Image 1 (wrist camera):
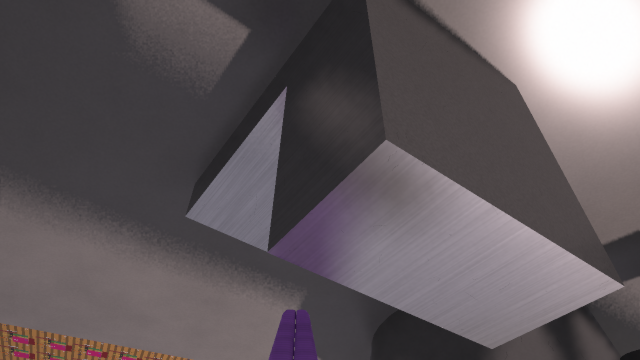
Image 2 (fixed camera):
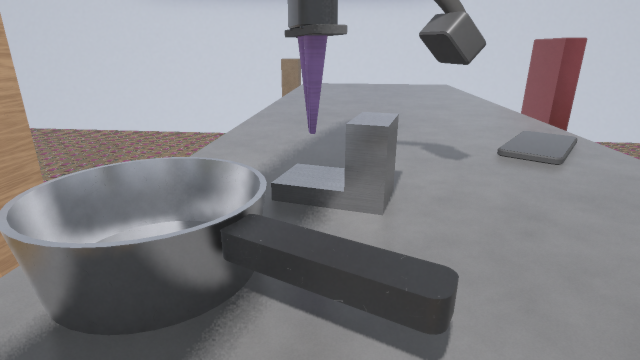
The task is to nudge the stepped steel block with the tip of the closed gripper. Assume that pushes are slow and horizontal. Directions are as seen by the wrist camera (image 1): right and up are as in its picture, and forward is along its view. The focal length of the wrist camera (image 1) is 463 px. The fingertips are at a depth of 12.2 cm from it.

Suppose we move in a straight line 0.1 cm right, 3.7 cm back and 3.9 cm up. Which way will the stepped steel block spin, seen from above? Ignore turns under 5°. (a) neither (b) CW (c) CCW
b

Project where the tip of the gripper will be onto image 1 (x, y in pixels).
(289, 161)

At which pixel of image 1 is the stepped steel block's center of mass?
(379, 161)

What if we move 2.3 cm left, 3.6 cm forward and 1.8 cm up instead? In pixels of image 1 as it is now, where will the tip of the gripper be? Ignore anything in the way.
(235, 228)
